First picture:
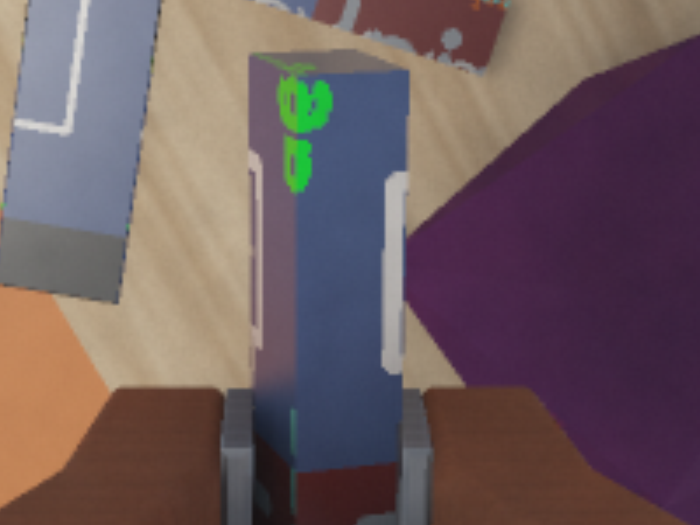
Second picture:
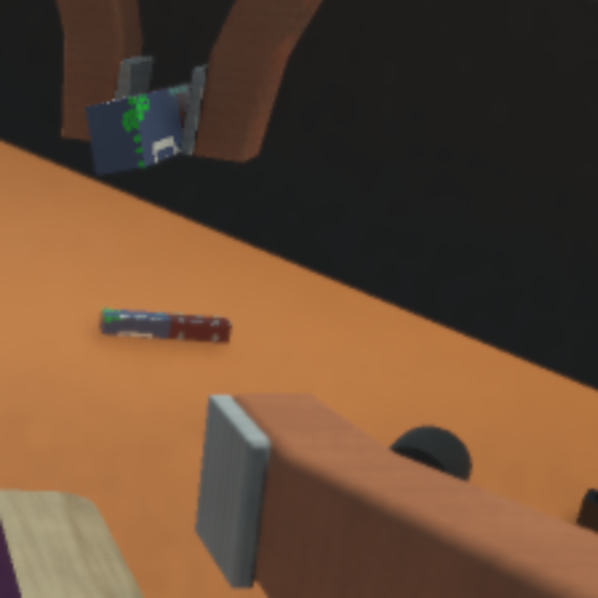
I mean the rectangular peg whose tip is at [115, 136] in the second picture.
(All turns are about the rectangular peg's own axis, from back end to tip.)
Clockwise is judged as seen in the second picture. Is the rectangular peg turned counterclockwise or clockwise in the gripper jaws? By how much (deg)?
18.1° counterclockwise
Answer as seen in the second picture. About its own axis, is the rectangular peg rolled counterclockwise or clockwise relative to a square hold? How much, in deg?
18.1° counterclockwise
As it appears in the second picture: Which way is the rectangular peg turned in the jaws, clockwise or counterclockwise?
Counterclockwise
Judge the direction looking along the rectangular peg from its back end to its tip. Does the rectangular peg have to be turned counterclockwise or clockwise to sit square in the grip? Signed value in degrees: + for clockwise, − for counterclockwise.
-18.1
